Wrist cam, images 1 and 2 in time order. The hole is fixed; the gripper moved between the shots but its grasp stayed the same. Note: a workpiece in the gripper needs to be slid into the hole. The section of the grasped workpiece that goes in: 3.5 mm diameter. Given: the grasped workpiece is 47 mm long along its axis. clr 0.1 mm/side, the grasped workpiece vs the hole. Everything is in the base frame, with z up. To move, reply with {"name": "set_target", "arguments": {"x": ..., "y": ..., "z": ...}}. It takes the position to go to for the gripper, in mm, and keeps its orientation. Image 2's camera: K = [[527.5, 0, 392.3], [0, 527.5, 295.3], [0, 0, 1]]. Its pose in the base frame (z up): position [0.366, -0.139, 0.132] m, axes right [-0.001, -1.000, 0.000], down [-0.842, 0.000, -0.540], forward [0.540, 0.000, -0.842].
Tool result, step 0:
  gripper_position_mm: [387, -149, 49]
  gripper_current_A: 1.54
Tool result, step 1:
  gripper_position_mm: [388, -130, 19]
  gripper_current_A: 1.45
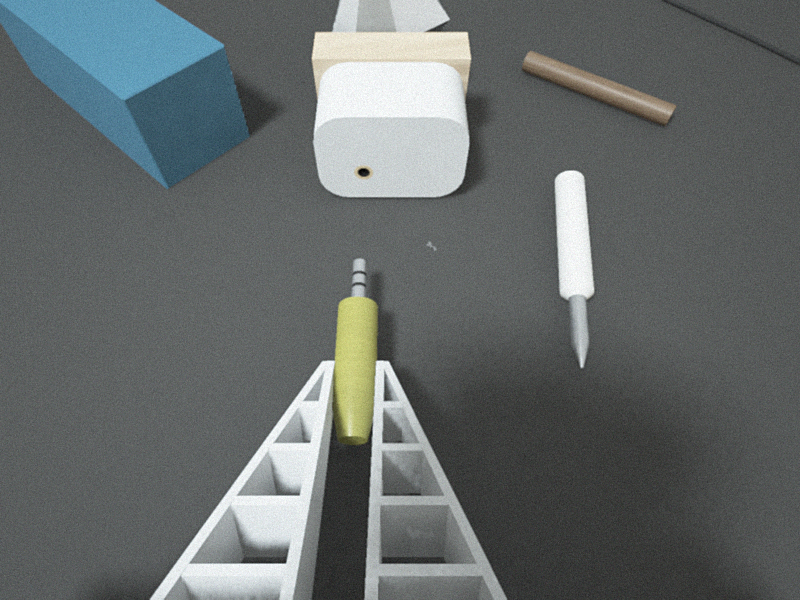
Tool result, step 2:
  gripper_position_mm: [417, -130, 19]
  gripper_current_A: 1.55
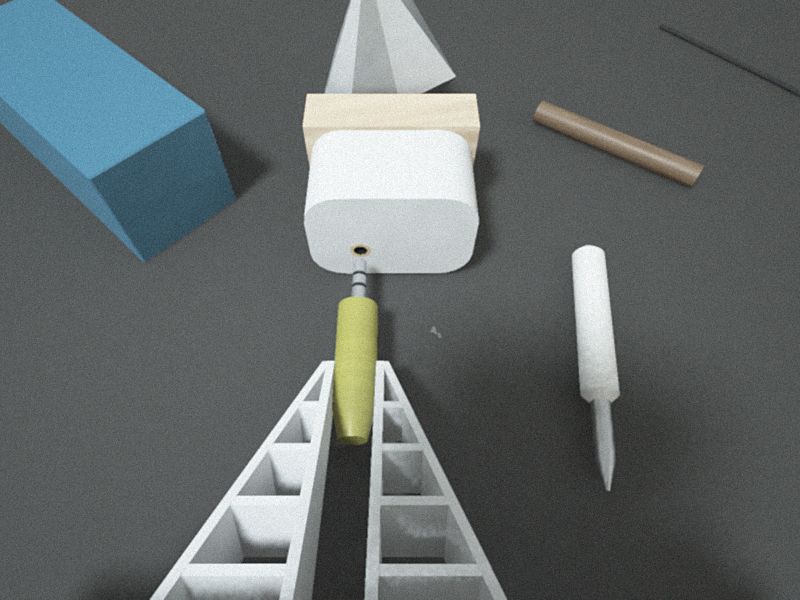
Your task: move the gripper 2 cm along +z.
{"name": "set_target", "arguments": {"x": 417, "y": -130, "z": 39}}

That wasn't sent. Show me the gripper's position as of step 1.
[388, -130, 19]
